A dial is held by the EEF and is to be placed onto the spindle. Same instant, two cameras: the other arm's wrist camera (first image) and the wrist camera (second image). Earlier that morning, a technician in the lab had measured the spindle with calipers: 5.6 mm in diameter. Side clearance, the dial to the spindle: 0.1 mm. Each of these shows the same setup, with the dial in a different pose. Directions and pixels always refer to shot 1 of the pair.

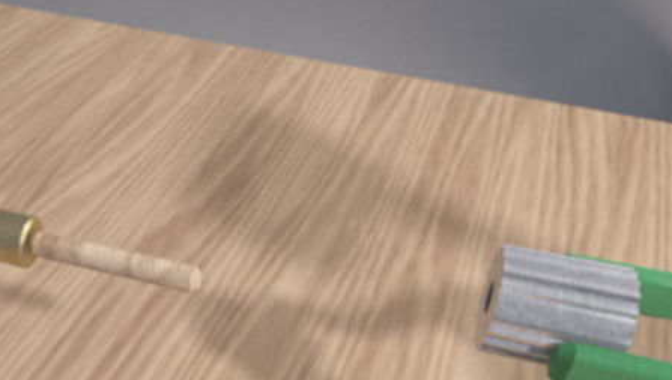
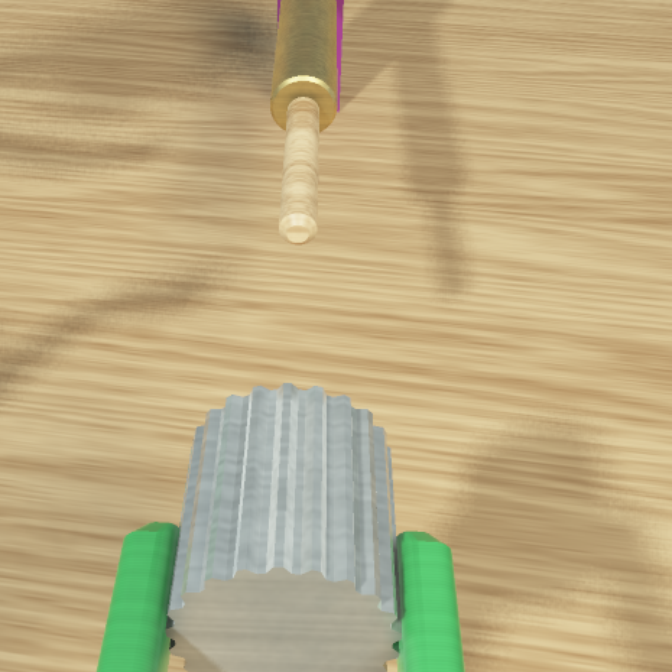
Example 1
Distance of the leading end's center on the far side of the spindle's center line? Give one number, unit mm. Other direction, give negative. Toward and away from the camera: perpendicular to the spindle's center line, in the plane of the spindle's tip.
-6.6
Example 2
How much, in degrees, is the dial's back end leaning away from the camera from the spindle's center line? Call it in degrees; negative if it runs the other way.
0
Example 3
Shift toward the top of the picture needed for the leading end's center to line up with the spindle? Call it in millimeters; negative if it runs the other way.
-8.7
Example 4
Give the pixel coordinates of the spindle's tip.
(199, 281)
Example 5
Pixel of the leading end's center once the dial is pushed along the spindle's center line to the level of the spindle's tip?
(202, 237)
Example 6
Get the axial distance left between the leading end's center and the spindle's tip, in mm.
51.5 mm

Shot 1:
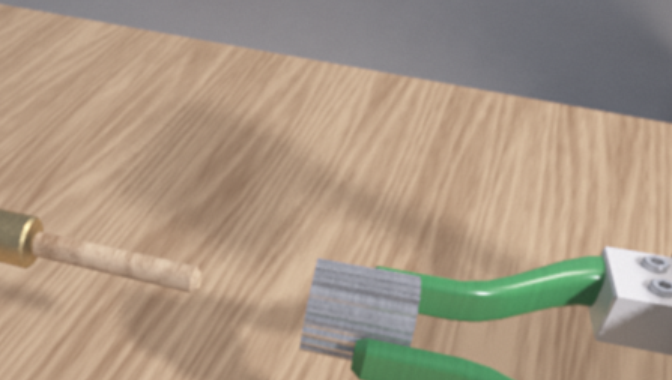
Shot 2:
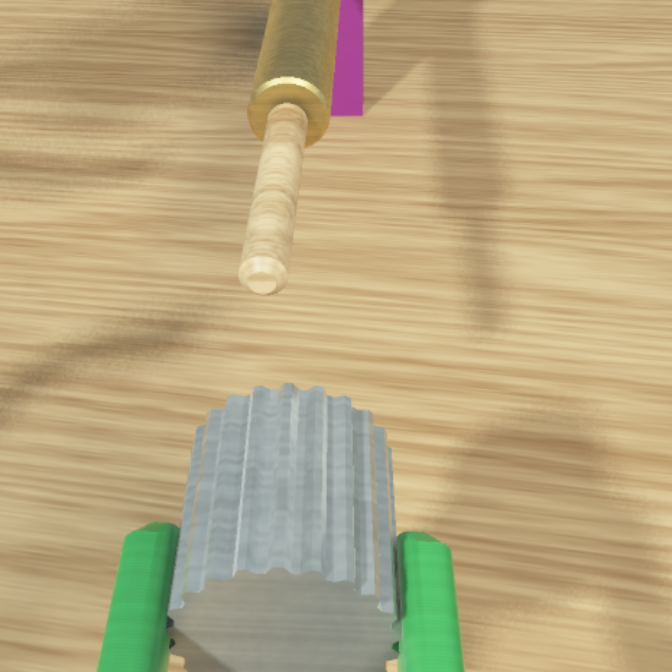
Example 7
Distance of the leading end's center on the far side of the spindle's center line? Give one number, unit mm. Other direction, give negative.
6.1
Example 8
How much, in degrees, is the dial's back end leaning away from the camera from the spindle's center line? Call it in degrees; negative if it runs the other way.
2
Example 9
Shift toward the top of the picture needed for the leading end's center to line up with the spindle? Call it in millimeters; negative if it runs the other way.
-0.4
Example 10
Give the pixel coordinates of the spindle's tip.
(199, 281)
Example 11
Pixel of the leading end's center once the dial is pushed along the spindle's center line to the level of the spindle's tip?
(205, 280)
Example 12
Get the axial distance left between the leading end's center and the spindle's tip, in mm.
21.6 mm
